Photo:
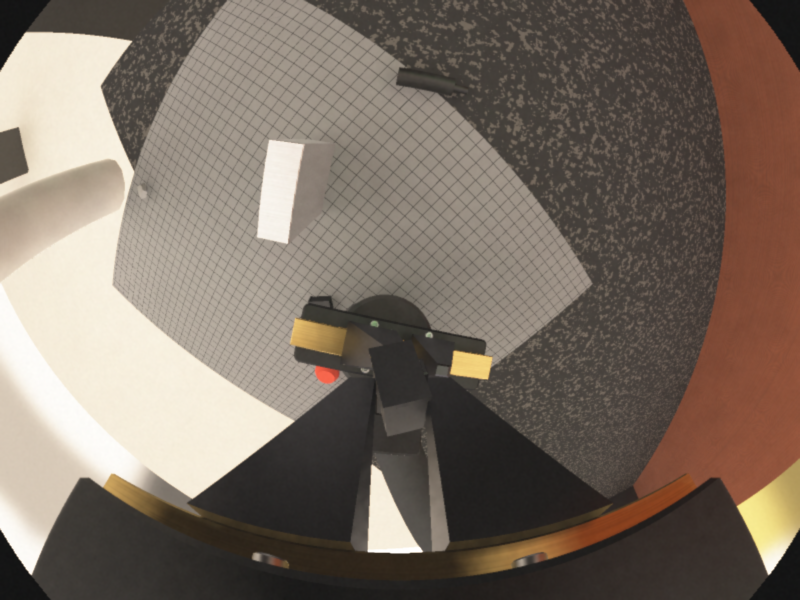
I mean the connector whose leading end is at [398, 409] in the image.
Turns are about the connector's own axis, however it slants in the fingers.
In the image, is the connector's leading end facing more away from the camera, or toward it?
away

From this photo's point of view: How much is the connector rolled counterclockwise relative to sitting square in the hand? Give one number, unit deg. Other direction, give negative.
15

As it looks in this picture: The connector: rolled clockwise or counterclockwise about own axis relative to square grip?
counterclockwise
